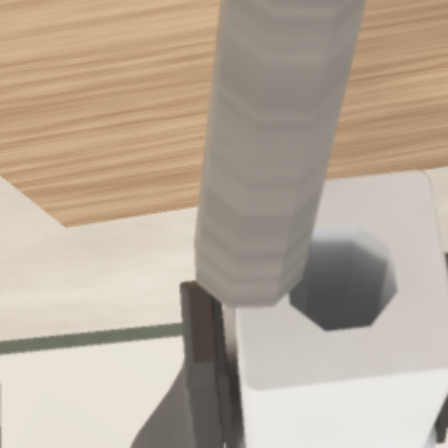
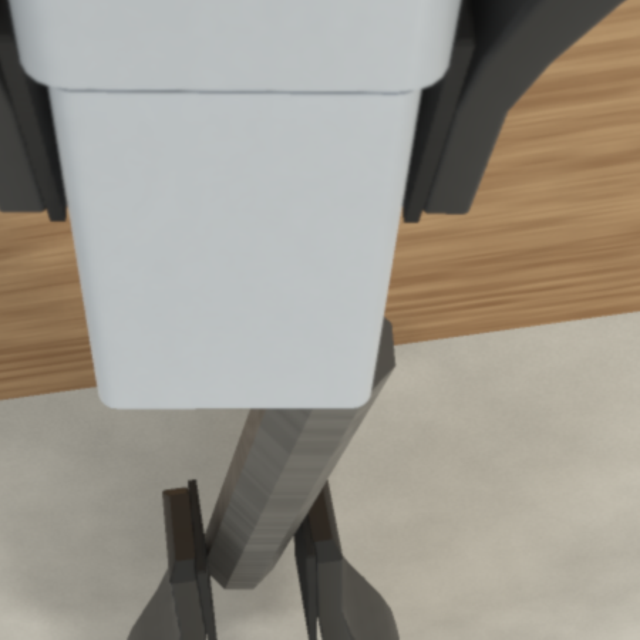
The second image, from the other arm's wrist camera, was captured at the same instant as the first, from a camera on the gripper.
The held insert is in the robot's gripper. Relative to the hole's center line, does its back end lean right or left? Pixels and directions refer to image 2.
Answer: left
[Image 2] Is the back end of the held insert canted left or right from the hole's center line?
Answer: left
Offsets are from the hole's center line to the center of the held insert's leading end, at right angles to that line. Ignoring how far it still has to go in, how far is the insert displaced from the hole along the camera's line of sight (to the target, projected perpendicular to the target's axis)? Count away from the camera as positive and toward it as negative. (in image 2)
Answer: +1.2 mm
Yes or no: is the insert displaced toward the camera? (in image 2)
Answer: No
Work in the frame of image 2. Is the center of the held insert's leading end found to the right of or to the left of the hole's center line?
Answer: right
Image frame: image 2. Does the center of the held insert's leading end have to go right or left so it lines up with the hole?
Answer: left
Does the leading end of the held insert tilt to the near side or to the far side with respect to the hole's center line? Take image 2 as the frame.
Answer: near side
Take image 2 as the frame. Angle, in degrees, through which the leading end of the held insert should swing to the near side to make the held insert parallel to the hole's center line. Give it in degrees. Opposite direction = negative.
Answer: -10
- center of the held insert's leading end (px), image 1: (247, 260)
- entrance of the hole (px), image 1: (341, 276)
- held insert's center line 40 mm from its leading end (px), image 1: (286, 30)
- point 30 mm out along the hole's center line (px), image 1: (355, 176)
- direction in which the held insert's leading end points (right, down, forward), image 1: [-0.15, 0.65, 0.75]
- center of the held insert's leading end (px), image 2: (338, 343)
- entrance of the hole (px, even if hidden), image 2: (235, 300)
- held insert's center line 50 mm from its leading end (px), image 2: (270, 487)
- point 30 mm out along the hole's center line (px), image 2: (235, 451)
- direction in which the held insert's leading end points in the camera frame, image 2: [0.15, -0.46, -0.87]
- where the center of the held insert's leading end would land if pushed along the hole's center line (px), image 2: (344, 297)
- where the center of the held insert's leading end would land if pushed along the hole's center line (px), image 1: (248, 283)
